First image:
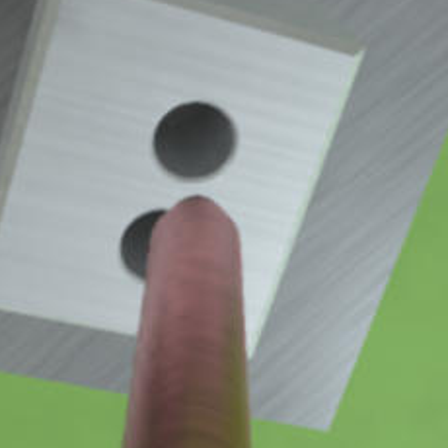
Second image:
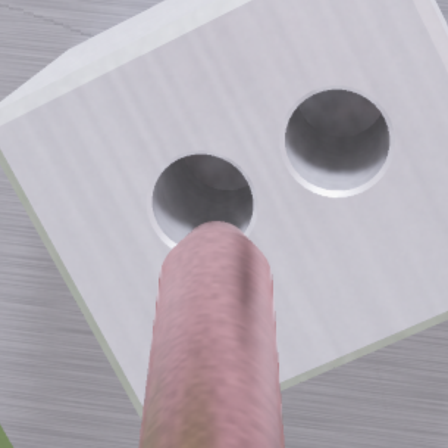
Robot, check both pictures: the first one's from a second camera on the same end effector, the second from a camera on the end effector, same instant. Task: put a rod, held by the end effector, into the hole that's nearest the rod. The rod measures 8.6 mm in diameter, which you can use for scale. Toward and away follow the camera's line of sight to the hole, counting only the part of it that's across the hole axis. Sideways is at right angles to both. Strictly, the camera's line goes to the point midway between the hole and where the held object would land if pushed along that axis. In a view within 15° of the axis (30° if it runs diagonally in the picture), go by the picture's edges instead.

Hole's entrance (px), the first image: (194, 141)
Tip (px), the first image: (196, 219)
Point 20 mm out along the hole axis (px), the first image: (221, 217)
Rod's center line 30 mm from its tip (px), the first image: (188, 406)
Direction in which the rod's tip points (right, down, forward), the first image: [0.00, -0.32, 0.95]
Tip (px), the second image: (216, 252)
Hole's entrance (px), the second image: (201, 204)
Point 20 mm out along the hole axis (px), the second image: (167, 286)
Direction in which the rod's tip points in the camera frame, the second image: [0.00, -0.32, 0.95]
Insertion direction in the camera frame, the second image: [0.11, -0.22, 0.97]
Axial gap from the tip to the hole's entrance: 14.6 mm
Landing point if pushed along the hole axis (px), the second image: (235, 197)
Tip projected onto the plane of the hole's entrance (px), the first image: (180, 165)
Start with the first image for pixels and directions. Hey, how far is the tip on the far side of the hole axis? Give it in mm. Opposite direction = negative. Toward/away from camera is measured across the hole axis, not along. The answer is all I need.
+2.2
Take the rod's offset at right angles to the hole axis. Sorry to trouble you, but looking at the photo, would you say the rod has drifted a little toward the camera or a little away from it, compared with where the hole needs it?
away
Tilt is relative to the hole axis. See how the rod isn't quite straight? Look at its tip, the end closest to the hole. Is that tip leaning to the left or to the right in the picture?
Right
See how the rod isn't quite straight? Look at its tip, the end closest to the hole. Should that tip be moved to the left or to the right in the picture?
Left
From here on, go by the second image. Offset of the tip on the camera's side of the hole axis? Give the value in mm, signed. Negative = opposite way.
+1.8
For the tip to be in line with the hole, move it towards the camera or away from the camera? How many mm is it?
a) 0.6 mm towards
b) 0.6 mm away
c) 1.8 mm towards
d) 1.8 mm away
d
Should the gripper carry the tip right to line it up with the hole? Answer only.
No
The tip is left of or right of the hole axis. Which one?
Right
